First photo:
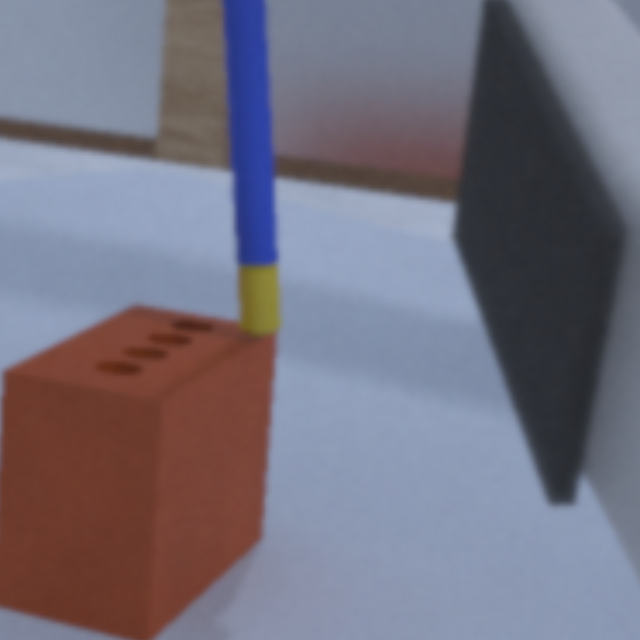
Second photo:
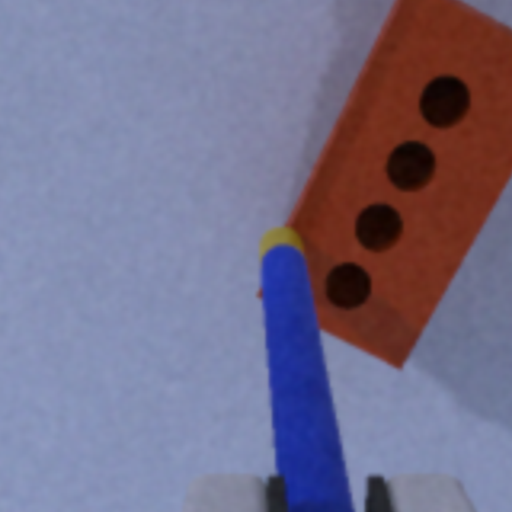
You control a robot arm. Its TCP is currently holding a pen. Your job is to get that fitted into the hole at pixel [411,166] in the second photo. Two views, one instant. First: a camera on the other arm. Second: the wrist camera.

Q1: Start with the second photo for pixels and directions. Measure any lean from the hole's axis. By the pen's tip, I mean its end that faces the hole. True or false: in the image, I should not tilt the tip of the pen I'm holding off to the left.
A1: True
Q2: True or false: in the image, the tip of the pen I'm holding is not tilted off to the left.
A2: False
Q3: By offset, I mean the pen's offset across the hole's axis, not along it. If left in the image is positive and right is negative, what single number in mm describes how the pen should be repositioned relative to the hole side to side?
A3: -23 mm
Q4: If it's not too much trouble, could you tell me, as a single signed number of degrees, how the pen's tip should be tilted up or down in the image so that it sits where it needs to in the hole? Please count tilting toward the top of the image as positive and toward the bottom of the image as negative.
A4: -2°
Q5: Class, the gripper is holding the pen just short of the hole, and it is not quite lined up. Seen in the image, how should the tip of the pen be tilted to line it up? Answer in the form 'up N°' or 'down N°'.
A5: down 2°
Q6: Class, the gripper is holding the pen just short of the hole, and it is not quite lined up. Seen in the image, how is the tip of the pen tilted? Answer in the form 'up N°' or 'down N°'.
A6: up 2°
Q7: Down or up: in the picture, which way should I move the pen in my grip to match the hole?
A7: up
